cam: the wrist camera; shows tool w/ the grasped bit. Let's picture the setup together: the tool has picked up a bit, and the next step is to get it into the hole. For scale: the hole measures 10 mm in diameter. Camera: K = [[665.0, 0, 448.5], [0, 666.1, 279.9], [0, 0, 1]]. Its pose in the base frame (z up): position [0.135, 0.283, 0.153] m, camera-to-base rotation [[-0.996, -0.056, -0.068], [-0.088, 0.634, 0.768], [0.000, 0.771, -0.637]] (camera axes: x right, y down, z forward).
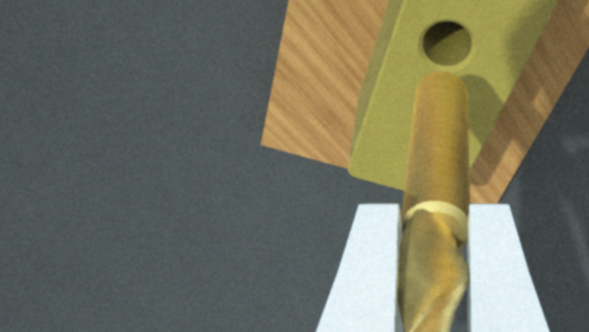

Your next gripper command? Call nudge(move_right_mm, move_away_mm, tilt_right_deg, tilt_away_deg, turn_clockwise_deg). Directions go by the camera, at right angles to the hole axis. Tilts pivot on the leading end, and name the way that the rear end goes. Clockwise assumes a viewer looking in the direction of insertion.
nudge(1.0, 0.0, 1, 10, 0)

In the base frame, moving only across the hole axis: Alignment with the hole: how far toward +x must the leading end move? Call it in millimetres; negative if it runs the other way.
-1.0

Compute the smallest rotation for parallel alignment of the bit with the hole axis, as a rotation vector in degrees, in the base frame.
[-10, -1, 0]

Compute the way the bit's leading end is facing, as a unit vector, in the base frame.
[-0.03, 0.17, -0.99]

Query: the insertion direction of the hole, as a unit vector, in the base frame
[0.00, 0.00, -1.00]
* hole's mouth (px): (447, 46)
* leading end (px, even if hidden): (441, 94)
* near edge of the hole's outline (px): (447, 23)
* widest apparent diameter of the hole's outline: 50 px
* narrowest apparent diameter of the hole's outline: 45 px
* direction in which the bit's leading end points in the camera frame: [0.01, -0.65, 0.76]
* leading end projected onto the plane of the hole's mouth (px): (442, 46)
